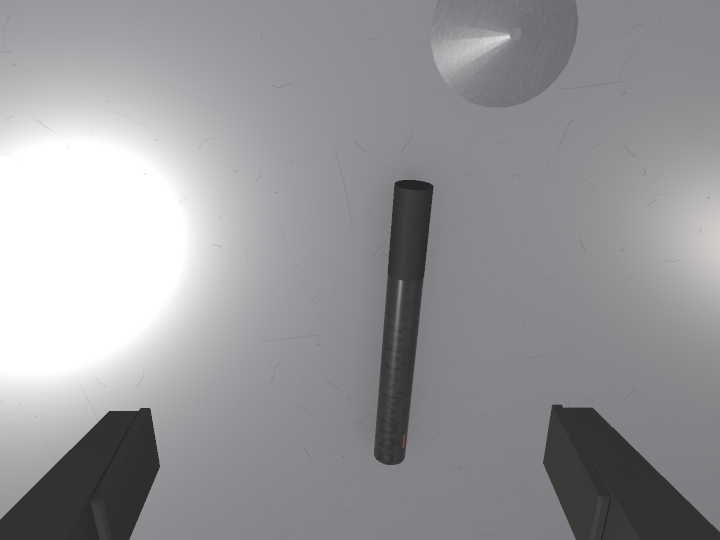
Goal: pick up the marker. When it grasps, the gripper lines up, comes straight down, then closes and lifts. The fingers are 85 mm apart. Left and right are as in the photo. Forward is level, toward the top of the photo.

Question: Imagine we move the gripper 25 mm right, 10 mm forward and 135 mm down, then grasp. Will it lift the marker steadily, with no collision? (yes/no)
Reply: yes

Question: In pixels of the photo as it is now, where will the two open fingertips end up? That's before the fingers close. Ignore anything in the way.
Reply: [310, 206] and [512, 206]

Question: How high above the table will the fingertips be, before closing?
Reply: 8 mm

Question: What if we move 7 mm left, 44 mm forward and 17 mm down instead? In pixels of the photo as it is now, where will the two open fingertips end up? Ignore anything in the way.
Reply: [118, 220] and [514, 219]

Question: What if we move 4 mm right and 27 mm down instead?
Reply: [205, 368] and [532, 365]

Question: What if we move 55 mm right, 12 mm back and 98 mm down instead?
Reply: [384, 292] and [608, 291]

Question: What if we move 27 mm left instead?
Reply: [28, 438] and [421, 434]

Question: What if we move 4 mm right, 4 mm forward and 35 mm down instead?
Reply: [207, 341] and [522, 339]

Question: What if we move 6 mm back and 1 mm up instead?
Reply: [157, 463] and [545, 459]
